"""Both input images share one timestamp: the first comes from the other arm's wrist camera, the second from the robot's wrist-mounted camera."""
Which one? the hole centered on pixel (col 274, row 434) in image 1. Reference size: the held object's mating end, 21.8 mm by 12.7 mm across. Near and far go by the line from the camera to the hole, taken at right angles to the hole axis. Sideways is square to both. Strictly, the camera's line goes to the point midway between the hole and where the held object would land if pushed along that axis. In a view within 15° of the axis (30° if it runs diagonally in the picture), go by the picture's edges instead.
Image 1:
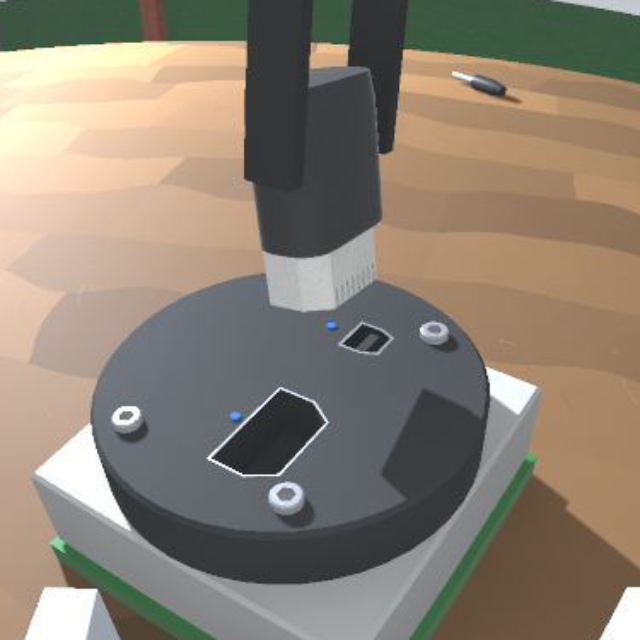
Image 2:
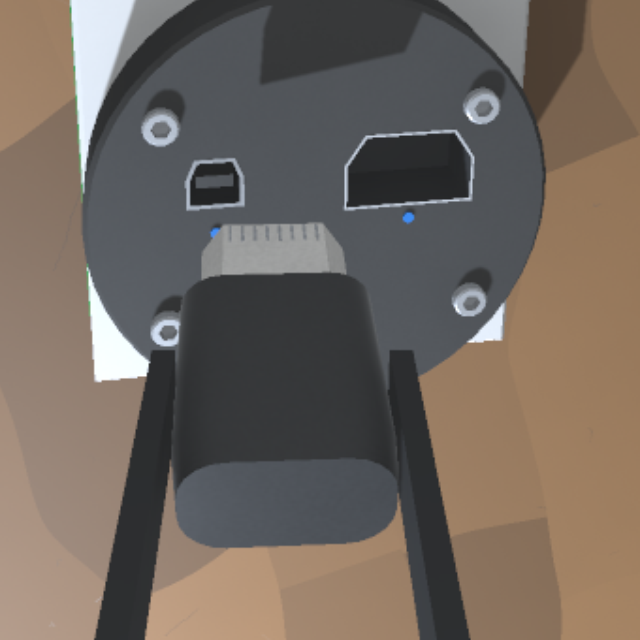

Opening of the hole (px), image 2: [409, 169]
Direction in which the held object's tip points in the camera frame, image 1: [0.08, 0.77, 0.63]
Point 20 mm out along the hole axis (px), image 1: [264, 350]
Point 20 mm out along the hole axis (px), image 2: [445, 231]
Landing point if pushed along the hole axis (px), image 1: [331, 351]
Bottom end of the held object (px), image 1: [329, 288]

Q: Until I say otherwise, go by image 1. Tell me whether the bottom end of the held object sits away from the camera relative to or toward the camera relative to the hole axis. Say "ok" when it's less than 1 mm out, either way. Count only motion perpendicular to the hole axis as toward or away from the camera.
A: Away

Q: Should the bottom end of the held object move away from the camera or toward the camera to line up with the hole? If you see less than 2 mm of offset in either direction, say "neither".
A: Toward

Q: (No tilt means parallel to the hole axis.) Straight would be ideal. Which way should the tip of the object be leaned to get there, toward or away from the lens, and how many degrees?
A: Away from the lens, 9°

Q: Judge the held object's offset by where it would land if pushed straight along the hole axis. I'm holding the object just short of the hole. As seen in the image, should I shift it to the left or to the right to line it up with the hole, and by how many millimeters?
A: To the left, 13 mm

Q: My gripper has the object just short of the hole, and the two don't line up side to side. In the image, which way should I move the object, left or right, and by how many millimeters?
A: Left, 13 mm
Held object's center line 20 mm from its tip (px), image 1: [320, 193]
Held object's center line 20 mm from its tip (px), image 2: [278, 355]

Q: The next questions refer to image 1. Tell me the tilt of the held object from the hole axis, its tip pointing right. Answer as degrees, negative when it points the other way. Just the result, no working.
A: 3
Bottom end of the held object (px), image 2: [272, 255]
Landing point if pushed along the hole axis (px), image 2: [259, 203]
